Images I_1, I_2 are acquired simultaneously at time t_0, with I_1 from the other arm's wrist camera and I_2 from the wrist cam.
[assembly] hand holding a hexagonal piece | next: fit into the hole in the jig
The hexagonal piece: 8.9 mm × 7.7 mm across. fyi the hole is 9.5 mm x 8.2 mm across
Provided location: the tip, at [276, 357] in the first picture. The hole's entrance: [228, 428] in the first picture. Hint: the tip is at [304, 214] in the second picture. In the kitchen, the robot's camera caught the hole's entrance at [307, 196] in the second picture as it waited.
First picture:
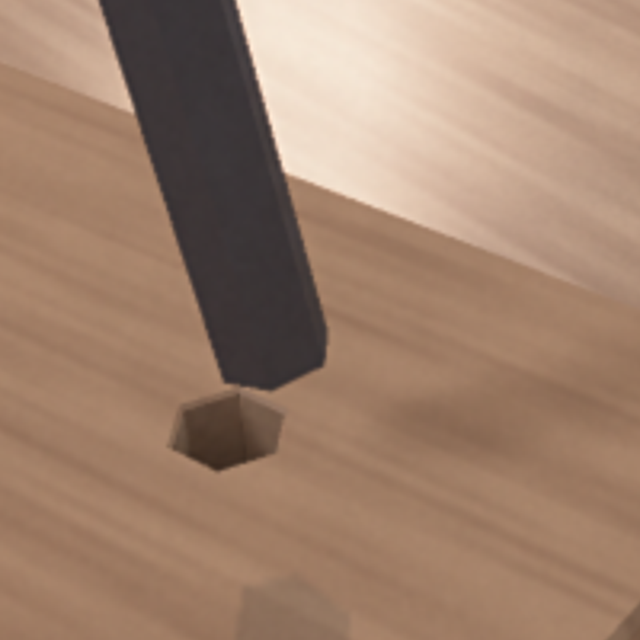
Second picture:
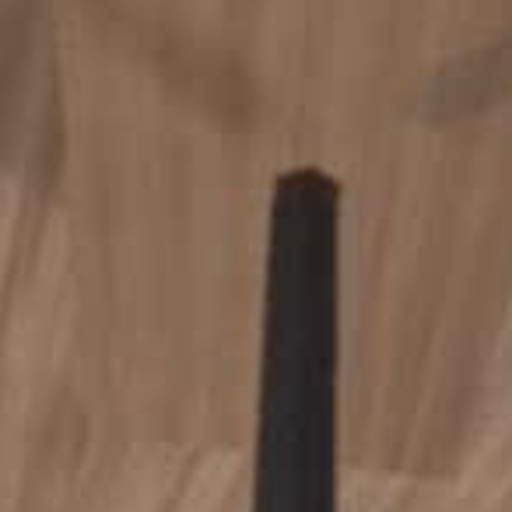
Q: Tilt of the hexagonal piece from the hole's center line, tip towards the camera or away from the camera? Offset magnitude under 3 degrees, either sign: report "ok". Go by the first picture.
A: Towards

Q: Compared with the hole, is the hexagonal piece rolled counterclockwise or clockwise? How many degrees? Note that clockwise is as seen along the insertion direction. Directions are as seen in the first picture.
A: Counterclockwise, 5 degrees

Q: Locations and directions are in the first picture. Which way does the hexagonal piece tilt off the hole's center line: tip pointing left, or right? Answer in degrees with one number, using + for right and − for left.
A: +9

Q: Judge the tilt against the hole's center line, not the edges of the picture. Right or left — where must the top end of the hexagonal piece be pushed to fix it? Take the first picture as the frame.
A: It must be pushed to the right.

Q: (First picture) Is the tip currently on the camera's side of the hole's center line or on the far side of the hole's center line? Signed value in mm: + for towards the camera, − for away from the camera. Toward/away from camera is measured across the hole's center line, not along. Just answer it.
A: +3.5

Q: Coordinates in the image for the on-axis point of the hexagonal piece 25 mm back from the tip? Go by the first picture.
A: [179, 37]

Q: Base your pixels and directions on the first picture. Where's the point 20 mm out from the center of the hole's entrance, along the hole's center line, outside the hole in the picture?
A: [199, 210]

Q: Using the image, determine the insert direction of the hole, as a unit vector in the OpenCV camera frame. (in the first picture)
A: [0.07, 0.66, 0.74]

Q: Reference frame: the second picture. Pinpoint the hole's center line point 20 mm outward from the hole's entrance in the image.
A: [299, 320]

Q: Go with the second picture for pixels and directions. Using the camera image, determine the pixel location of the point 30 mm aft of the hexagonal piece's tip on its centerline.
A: [296, 473]

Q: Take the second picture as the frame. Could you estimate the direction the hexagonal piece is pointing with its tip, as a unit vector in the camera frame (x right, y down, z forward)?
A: [0.12, -0.74, 0.66]

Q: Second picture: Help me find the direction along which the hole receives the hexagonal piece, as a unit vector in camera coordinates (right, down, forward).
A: [0.15, -0.59, 0.79]

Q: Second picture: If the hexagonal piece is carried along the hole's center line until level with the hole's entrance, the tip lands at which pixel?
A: [308, 162]

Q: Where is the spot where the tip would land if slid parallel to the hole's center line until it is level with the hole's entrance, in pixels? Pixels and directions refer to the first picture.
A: [286, 451]
